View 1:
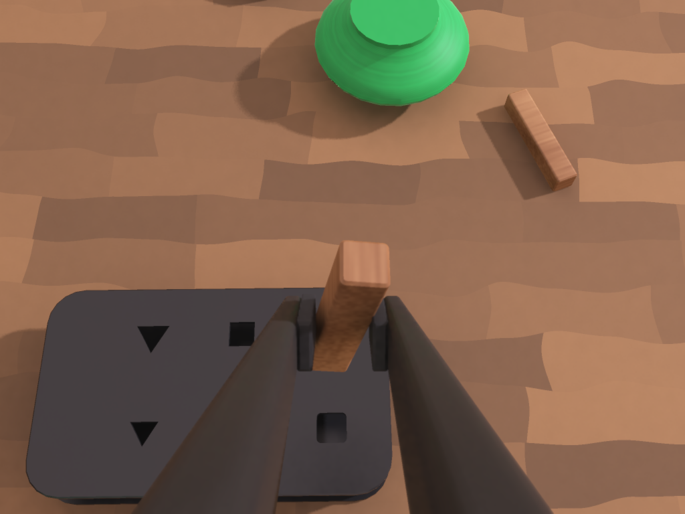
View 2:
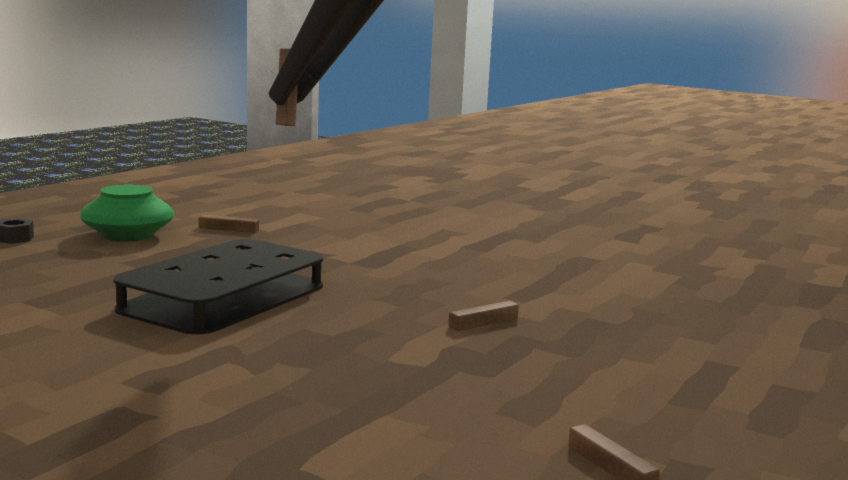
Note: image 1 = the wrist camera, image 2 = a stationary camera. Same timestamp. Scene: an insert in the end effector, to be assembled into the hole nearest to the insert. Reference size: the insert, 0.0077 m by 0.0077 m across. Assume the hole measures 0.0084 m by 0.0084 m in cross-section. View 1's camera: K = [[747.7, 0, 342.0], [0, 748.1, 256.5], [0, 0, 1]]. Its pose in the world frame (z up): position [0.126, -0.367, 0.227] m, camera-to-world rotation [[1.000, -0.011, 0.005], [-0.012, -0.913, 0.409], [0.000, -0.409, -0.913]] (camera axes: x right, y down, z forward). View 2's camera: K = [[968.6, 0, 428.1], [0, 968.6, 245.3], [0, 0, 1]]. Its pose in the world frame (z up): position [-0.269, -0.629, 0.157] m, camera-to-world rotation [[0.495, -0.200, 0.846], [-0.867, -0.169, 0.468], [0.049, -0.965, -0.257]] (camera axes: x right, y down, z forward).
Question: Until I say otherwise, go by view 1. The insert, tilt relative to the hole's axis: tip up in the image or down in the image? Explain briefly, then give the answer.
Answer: Tip at (327, 353)
30 mm back along its center line: (355, 286)
If it were straight, that would be at (323, 298)
The difference has a component of 13.0 px up in the image
At about 5.83 px/mm, that's 13.0 / 5.83 = 2.2 mm
Its back end leans asin(2.2 / 30) = 4° that way, so its tip points down in the image
=> Down

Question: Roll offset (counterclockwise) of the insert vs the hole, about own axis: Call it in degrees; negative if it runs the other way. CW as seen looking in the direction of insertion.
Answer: -1
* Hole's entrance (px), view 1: (331, 427)
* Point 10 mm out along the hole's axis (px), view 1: (331, 420)
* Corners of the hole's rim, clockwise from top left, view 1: (316, 412), (346, 412), (346, 442), (316, 443)
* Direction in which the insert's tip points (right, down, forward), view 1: [-0.17, 0.47, 0.87]
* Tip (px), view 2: (285, 125)
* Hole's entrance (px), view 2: (284, 256)
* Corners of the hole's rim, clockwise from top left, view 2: (273, 256), (283, 253), (296, 255), (286, 259)
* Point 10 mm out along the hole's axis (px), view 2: (285, 237)
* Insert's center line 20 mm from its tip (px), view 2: (287, 85)
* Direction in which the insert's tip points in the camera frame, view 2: [-0.07, 0.99, 0.08]
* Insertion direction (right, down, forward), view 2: [-0.05, 0.97, 0.26]
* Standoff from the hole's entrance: 69.0 mm
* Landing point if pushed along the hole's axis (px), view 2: (284, 255)
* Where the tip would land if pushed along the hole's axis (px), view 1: (331, 425)

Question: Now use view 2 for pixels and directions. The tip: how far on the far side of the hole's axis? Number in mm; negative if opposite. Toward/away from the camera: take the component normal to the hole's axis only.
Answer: +0.5

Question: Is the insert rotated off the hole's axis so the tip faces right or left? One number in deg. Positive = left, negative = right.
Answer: +3

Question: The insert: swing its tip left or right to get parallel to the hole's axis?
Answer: Right
